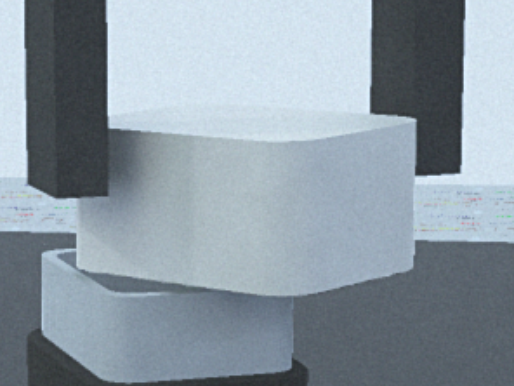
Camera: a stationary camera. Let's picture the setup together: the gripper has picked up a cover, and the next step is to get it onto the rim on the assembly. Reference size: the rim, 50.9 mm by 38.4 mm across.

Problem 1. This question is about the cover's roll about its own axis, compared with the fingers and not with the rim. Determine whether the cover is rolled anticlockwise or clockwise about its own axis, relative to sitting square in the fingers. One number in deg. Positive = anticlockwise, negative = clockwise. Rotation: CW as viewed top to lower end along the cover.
32
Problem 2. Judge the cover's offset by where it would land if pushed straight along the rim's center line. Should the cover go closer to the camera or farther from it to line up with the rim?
Farther
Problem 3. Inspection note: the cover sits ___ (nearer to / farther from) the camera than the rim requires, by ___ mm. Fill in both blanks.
Nearer to, 9.3 mm
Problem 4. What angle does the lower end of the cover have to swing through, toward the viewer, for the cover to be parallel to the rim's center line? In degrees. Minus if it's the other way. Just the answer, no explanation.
-1
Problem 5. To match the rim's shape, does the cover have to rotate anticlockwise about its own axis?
No
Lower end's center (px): [242, 267]
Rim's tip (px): [163, 267]
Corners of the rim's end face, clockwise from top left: [35, 250], [211, 240], [302, 285], [108, 298]
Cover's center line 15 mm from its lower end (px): [242, 189]
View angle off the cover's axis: 80°
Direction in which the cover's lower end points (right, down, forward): [0.03, 0.97, 0.23]
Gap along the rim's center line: 2.0 mm
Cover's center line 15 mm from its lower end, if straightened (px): [243, 190]
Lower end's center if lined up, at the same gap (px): [163, 257]
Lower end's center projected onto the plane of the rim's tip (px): [242, 277]
